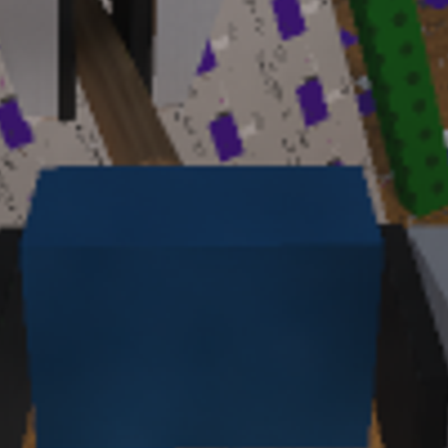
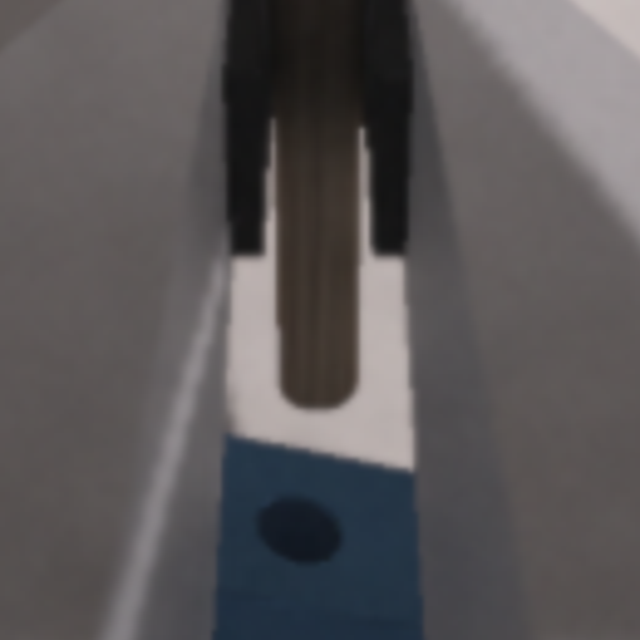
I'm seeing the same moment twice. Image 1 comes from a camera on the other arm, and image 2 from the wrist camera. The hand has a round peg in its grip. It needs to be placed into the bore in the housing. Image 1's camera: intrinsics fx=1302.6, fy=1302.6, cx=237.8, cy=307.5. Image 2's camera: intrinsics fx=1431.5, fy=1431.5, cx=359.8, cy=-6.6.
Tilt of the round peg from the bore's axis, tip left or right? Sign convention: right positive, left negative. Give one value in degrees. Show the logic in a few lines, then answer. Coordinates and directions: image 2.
Tip at [318, 381]
30 mm back along its center line: [317, 89]
If it were straight, that would be at [415, 77]
The difference has a component of 87.1 px left
At about 13.11 px/mm, that's 87.1 / 13.11 = 6.6 mm
Its rear end leans asin(6.6 / 30) = 13° that way, so its tip points right
=> 13
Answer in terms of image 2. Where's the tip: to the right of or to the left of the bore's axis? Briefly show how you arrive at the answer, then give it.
Tip at [318, 381], bore at [299, 527]
Gap along the axis ≈ 15.7 mm
Pushed straight in, it lands at [274, 519]
Its miss has a component of 26.4 px left
Scale that way ≈ 11.2 px/mm
Offset = 26.4 / 11.2 = 2.4 mm
=> left
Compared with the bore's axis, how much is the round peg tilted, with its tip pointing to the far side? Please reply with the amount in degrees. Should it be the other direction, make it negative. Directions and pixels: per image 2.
10
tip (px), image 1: [157, 187]
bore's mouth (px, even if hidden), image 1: [177, 253]
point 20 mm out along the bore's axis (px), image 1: [180, 166]
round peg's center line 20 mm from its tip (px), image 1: [118, 99]
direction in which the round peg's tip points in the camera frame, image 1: [0.27, 0.57, -0.77]
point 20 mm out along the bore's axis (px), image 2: [357, 350]
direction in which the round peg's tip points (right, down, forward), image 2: [-0.01, 0.87, 0.50]
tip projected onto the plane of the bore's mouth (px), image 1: [152, 257]
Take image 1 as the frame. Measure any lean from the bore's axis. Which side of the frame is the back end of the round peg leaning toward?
Left
